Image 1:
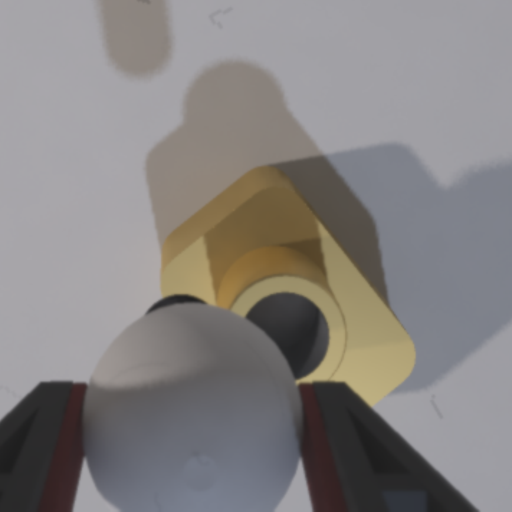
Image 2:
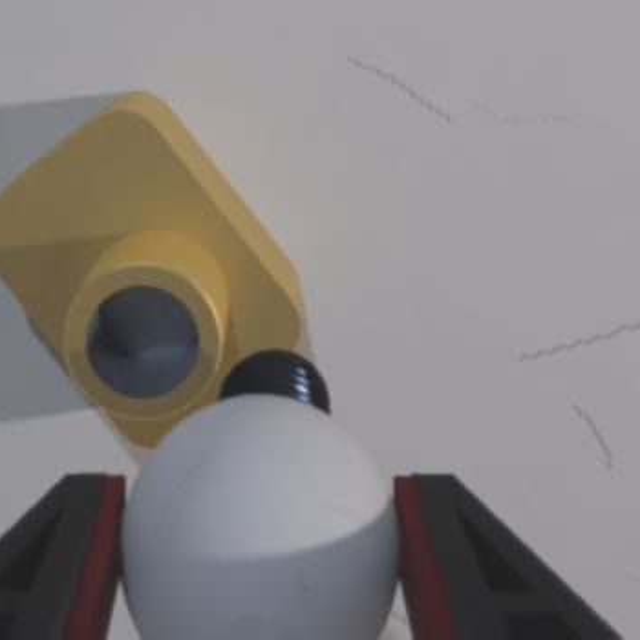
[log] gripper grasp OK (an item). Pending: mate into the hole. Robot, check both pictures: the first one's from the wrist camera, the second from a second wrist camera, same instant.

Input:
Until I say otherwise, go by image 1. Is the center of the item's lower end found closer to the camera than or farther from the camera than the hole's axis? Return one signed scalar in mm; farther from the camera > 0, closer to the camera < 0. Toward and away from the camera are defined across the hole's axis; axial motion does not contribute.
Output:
-7
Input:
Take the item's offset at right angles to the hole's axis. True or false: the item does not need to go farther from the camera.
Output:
False
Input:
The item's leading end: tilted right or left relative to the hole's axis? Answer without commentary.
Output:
left
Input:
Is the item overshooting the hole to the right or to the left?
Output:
left
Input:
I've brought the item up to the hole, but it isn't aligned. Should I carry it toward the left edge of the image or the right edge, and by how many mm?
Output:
The right edge, 17 mm
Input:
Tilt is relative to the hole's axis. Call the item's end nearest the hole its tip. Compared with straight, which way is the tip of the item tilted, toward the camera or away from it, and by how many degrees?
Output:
Away from the camera, 2°
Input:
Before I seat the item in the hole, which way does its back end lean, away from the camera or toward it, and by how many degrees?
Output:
Toward the camera, by 2 degrees.
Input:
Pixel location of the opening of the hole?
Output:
[284, 337]
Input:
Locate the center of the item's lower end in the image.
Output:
[180, 336]
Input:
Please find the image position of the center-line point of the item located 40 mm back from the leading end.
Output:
[197, 456]
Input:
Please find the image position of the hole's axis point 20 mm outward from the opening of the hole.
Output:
[301, 390]
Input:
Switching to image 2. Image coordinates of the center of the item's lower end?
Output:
[275, 401]
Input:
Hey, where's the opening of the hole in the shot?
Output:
[142, 342]
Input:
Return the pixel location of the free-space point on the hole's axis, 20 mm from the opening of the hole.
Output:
[121, 405]
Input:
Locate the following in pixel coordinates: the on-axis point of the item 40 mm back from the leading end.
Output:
[253, 606]
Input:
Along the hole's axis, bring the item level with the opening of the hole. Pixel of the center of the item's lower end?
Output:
[275, 372]
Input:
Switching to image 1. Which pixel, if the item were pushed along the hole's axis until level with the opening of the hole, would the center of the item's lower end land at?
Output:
[179, 315]
